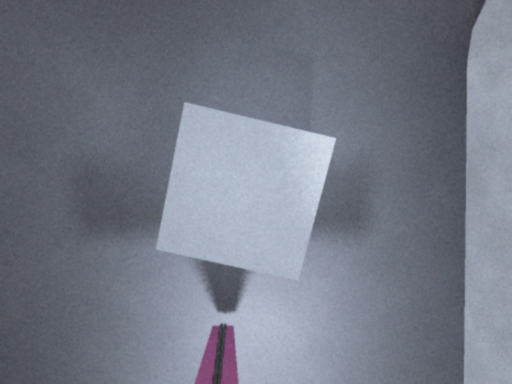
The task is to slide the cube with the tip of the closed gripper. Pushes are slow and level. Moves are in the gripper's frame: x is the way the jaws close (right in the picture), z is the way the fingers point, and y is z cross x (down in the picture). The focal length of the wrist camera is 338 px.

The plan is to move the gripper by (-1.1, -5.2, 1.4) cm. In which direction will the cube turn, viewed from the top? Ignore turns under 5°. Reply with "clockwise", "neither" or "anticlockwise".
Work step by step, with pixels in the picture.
The push goes from (224, 337) to (190, 198).
In the picture, it goes mostly up.
The center of mass is at (245, 184).
The push's line passes left of the center of mass.
Pushing up, left of the center of mass, turns it clockwise.
Answer: clockwise

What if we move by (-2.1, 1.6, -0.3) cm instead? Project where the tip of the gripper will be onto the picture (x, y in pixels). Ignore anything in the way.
(170, 374)

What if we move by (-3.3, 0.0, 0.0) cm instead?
(136, 338)
